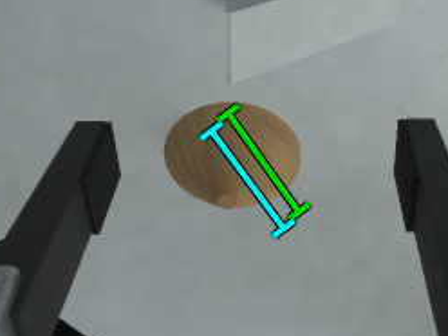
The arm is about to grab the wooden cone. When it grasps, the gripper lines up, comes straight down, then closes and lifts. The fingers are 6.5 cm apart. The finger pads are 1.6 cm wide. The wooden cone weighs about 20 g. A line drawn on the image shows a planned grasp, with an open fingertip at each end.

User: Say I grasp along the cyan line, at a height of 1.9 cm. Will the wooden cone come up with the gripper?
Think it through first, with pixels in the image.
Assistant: Open fingertips: (211, 130) and (283, 228)
Way in: clear.
The fingers overlap it by 0.8 cm from their tips.
They meet a corner or a slope.
That's too steep for friction to hold.
Answer: No
